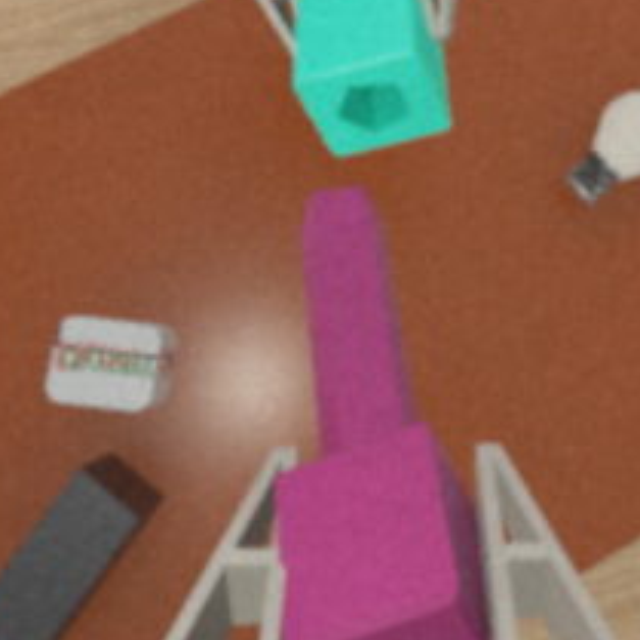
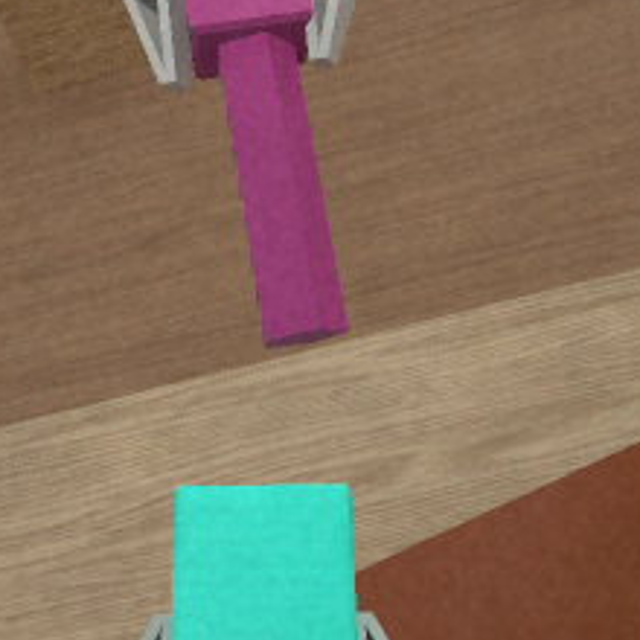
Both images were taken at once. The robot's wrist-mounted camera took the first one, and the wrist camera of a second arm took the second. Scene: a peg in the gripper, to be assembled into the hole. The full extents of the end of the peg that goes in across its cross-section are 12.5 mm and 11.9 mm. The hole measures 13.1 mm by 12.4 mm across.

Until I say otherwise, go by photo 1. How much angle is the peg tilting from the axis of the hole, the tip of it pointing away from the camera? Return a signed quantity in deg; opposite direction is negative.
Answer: 10.5
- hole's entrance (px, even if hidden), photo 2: (263, 497)
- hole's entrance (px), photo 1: (373, 107)
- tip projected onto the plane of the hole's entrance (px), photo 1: (339, 111)

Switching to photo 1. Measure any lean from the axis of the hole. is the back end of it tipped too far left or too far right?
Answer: right

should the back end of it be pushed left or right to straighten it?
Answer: left
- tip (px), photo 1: (339, 215)
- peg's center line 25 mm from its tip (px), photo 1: (358, 347)

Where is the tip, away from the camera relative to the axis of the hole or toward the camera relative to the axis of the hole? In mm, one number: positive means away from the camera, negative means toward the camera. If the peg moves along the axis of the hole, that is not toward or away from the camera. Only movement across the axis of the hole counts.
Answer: 0.7
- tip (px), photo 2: (302, 338)
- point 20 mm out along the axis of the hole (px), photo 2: (262, 347)
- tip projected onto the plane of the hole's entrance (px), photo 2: (306, 495)
